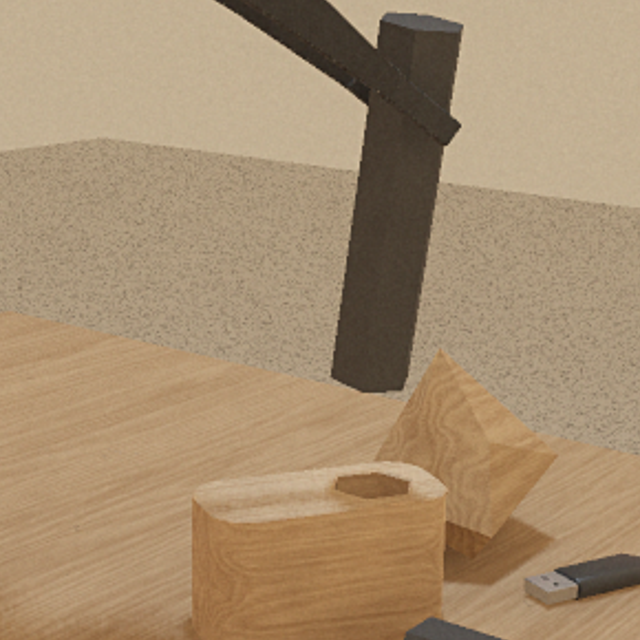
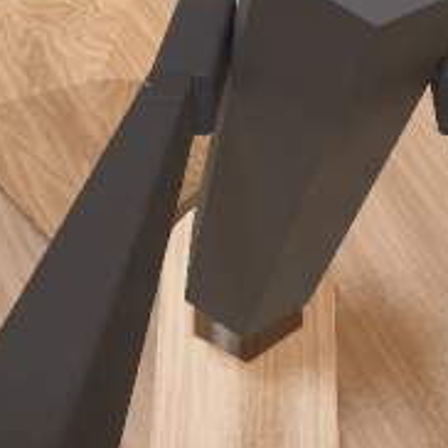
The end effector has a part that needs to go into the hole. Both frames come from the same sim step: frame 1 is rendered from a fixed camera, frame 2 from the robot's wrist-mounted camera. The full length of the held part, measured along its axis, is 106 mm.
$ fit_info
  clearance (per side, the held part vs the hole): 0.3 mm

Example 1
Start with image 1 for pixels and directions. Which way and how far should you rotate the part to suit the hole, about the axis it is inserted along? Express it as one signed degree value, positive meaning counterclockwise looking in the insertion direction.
+3°
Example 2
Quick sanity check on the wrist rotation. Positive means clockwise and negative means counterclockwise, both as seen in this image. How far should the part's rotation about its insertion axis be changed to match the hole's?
-3°
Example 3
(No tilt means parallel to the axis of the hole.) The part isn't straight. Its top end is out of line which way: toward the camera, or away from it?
toward
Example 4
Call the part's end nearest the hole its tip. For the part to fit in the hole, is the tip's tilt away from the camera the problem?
Yes
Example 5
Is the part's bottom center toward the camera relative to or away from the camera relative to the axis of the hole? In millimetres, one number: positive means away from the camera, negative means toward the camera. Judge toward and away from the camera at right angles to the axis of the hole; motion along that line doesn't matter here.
-3.0
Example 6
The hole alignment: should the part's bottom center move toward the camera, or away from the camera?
Away
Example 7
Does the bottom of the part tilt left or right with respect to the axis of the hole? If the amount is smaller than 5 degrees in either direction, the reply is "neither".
Left
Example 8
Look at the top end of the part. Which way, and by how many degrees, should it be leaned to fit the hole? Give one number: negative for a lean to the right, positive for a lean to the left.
+6°
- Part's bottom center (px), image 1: x=369, y=376
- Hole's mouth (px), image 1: x=372, y=483
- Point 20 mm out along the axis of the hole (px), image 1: x=373, y=419
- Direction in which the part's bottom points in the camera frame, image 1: [-0.12, 0.93, 0.34]
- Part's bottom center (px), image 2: x=249, y=265
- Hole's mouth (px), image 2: x=248, y=296
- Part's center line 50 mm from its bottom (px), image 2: x=290, y=150
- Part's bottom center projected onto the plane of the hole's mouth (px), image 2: x=258, y=309
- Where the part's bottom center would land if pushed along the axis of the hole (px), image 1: x=366, y=486
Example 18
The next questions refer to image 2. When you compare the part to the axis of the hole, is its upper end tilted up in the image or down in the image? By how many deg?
Up, 3 degrees
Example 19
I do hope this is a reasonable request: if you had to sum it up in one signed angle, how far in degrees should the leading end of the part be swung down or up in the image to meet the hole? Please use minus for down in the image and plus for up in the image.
+3°
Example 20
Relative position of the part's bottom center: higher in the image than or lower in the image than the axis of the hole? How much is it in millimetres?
Lower, 2.6 mm
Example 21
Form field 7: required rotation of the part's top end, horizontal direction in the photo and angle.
Left, 9°
